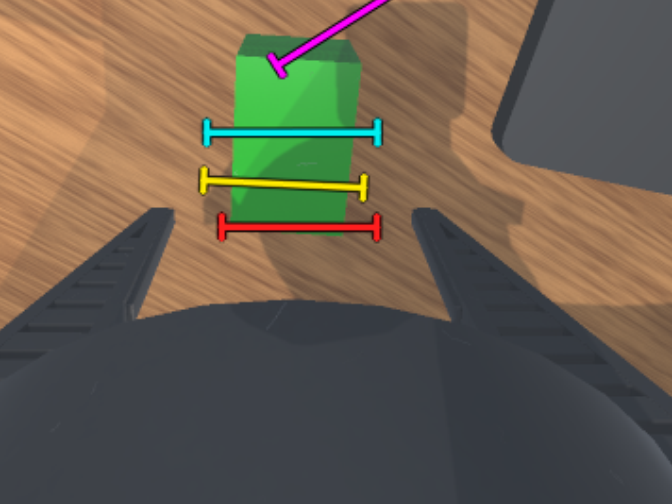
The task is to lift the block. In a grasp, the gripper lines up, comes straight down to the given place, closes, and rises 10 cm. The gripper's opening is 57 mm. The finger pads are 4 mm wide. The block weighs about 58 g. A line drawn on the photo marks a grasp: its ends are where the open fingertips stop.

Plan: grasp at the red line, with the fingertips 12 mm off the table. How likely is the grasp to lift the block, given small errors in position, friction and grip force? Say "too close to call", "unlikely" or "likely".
unlikely
